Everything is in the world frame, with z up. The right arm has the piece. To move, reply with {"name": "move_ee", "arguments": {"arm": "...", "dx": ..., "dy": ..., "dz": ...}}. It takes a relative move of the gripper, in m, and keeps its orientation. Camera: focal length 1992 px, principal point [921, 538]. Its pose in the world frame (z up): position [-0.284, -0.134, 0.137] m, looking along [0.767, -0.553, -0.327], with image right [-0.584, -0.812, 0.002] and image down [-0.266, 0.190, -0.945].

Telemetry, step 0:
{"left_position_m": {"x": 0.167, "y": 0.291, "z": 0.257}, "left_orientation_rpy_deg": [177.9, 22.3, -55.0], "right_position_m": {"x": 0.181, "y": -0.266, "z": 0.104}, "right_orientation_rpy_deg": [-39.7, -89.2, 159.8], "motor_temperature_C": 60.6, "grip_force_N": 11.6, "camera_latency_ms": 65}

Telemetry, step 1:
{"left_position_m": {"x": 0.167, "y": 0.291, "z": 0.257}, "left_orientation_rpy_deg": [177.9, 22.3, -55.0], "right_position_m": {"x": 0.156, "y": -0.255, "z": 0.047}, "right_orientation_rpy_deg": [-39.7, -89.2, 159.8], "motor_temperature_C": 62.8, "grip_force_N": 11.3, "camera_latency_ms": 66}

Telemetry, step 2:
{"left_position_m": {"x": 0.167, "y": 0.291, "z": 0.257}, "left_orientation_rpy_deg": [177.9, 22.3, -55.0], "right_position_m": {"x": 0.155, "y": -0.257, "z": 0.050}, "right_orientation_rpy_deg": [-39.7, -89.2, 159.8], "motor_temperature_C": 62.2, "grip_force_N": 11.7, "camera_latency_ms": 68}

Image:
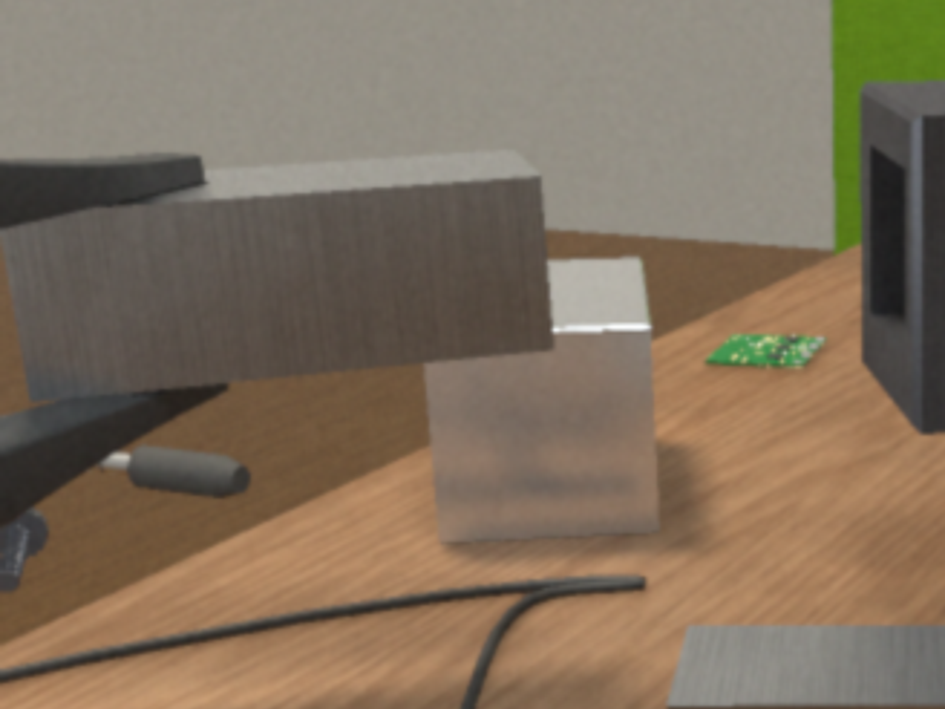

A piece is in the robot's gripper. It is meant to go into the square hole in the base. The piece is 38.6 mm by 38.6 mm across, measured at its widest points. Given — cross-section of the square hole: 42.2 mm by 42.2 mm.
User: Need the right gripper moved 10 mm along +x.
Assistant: {"name": "move_ee", "arguments": {"arm": "right", "dx": 0.010, "dy": 0.000, "dz": 0.000}}
